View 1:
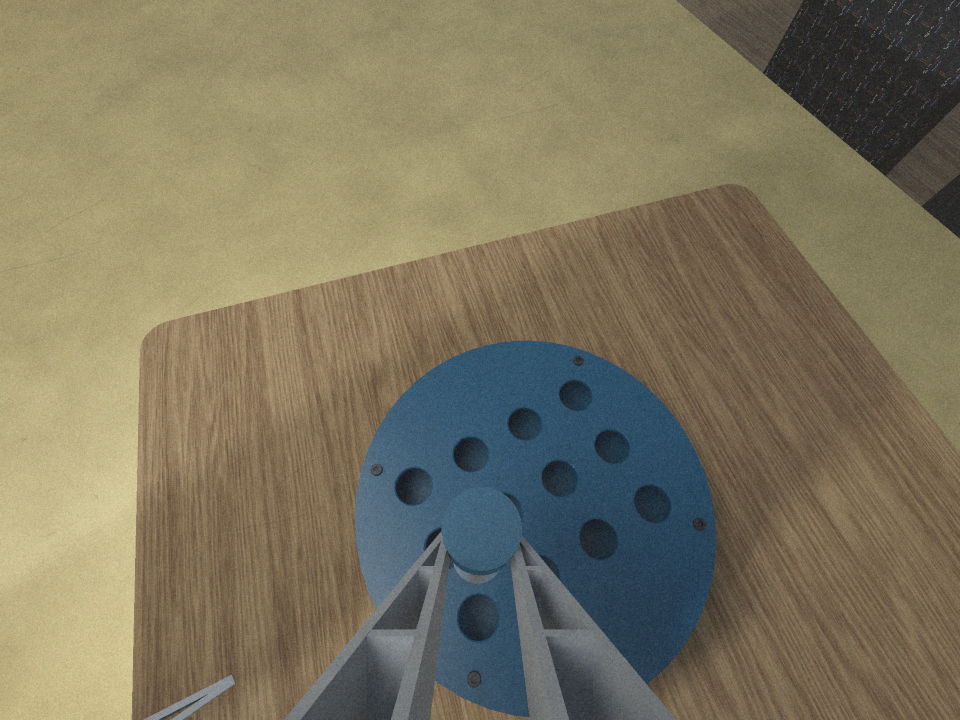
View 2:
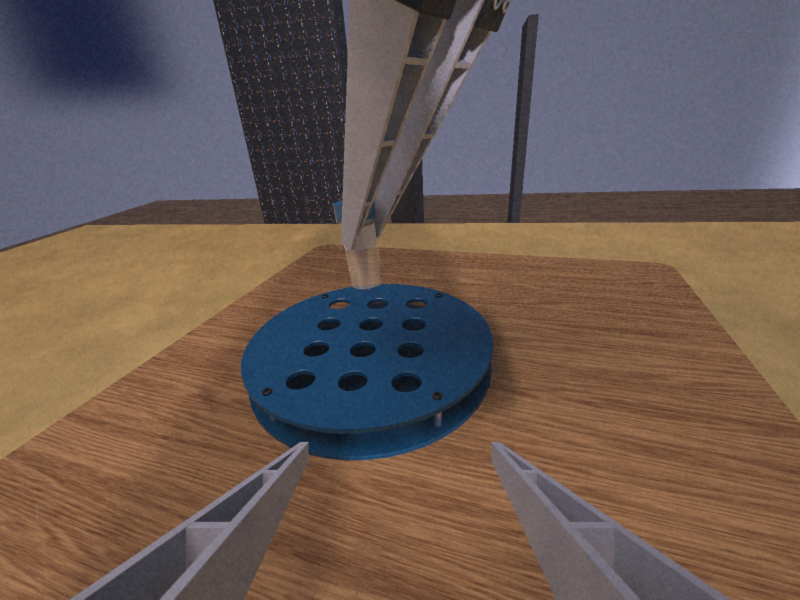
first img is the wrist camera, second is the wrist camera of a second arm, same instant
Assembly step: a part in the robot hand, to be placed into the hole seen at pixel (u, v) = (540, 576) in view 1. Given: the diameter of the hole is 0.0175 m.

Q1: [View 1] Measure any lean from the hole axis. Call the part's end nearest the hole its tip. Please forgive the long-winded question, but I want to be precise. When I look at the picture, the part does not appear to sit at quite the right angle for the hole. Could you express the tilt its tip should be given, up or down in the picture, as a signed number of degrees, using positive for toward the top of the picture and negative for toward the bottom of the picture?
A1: +6°
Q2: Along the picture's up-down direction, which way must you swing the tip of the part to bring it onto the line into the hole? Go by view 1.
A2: Upward
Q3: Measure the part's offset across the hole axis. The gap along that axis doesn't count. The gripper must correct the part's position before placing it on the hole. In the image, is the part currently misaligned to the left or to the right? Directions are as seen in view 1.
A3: To the left
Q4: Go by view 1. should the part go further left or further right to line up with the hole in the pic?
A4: further right
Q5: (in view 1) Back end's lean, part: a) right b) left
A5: a
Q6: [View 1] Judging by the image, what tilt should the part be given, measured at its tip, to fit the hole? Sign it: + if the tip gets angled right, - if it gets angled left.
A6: 2°
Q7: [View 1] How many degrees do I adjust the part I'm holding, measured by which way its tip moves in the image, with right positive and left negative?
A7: 2°
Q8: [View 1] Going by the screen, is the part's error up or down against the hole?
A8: The error is up on the screen.
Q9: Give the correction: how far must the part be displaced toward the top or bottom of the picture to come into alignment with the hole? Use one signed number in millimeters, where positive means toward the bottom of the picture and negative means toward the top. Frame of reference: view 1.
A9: +6 mm
